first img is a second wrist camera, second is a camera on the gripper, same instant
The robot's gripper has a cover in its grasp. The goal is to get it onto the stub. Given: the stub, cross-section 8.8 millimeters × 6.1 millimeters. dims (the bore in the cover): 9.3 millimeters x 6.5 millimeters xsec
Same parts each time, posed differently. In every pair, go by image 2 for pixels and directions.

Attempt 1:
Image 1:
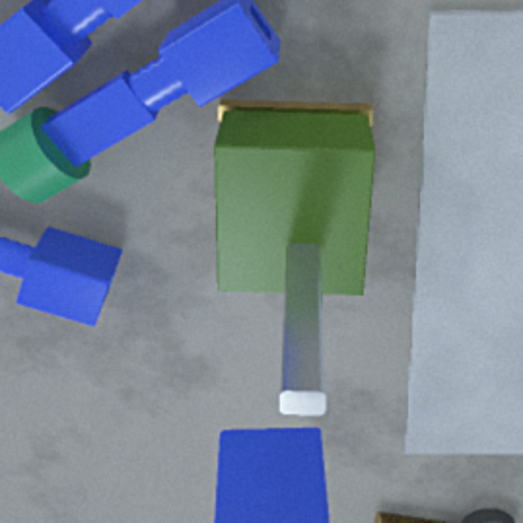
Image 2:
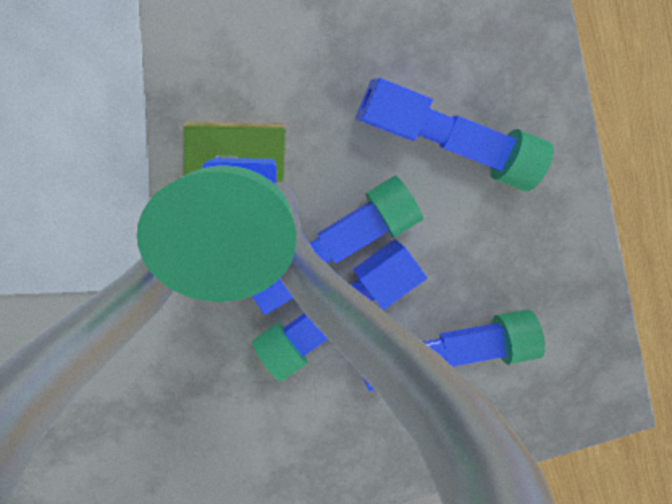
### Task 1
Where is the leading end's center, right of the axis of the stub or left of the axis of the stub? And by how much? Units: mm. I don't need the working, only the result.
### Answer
5.8 mm right
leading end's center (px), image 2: (243,184)

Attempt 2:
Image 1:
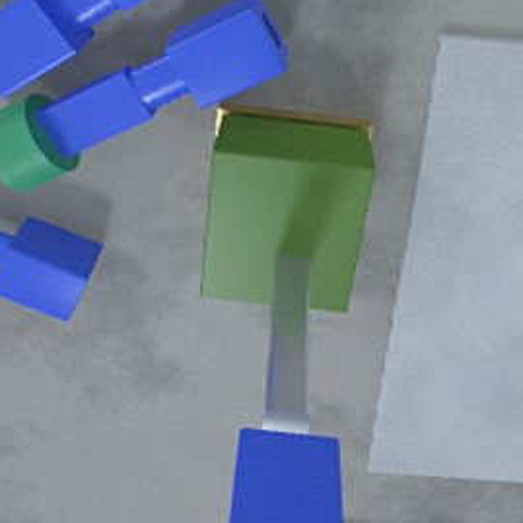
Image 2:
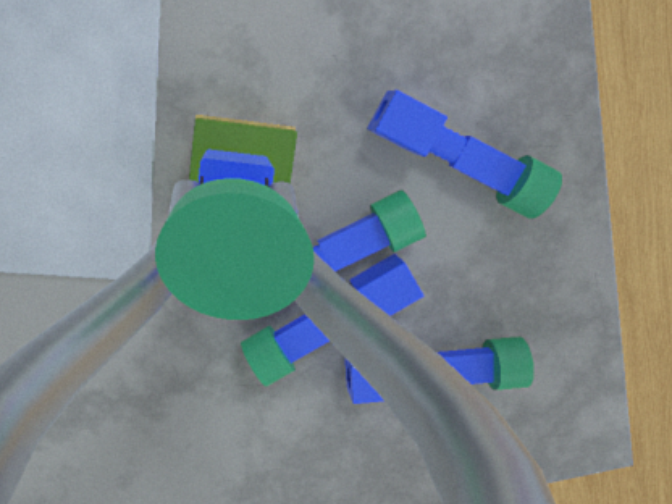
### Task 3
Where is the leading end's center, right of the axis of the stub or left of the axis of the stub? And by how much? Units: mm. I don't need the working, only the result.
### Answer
0.0 mm
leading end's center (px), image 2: (234,179)

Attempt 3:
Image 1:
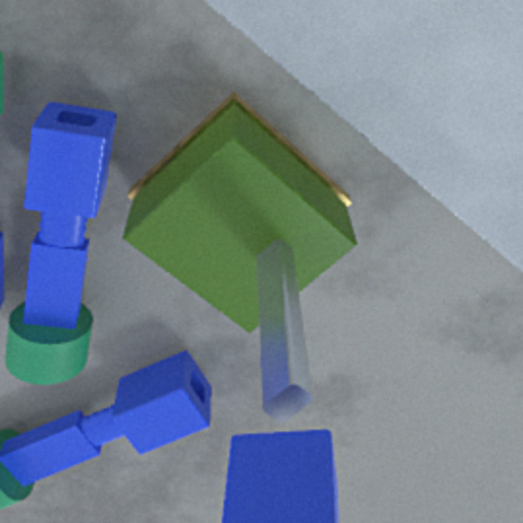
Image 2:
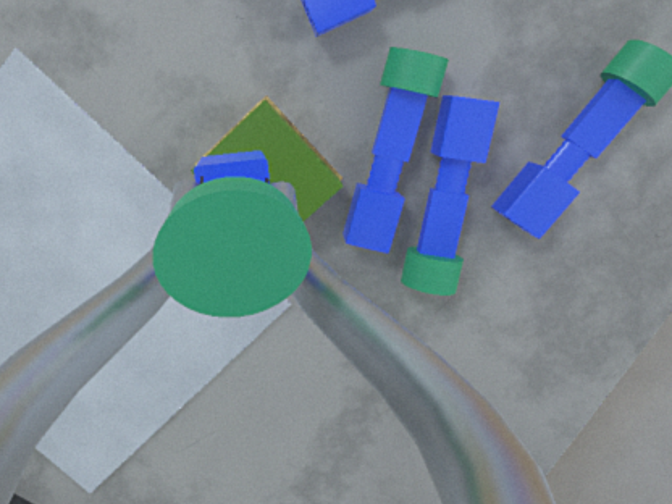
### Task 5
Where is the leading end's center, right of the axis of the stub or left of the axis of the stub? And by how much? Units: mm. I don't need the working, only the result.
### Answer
1.1 mm right
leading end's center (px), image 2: (234,179)

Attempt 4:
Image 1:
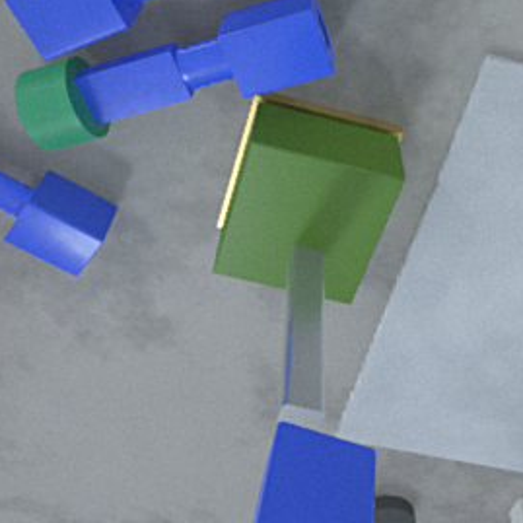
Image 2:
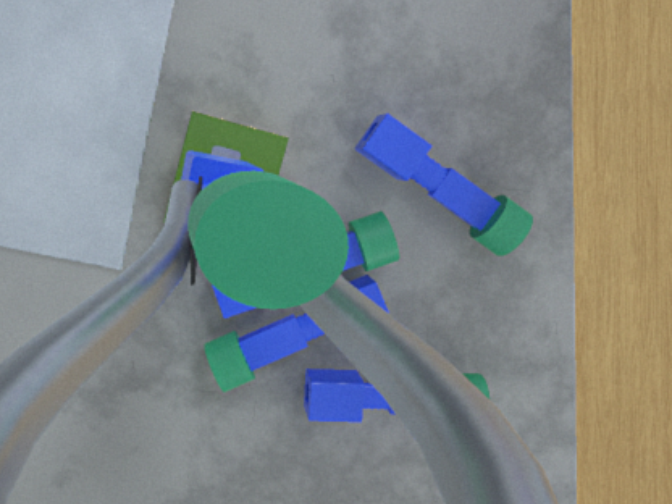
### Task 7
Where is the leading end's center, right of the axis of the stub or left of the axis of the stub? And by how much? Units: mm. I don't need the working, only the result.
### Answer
3.6 mm left
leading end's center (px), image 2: (212,182)
